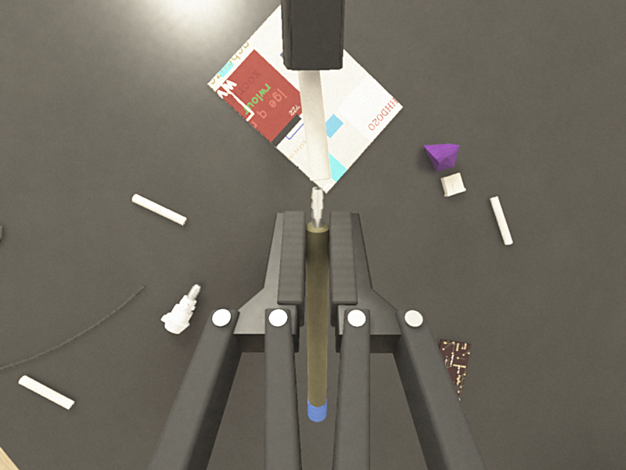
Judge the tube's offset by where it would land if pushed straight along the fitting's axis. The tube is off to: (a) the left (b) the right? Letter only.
b
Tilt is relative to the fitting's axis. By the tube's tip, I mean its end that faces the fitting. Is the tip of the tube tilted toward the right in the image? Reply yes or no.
yes
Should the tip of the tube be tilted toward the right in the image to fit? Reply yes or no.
no
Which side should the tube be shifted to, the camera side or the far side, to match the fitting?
The camera side, 3.7 mm.
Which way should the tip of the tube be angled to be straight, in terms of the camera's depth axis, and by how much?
Away from the camera, 16°
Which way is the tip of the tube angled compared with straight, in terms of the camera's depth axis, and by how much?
Toward the camera, 16°
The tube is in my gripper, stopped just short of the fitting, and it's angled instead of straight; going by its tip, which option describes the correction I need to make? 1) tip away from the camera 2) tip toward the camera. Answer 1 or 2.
1
